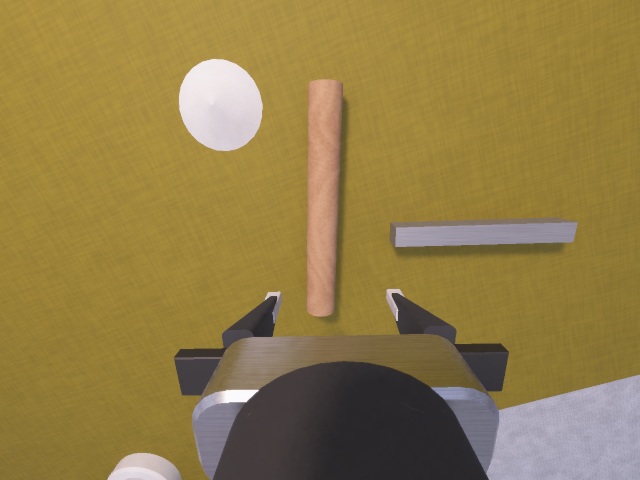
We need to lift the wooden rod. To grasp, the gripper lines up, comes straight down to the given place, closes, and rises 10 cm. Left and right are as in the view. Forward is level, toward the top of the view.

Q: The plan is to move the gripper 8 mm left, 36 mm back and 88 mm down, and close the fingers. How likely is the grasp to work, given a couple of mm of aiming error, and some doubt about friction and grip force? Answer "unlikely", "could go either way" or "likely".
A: could go either way

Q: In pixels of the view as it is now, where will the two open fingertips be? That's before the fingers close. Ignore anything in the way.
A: [289, 287] and [355, 286]
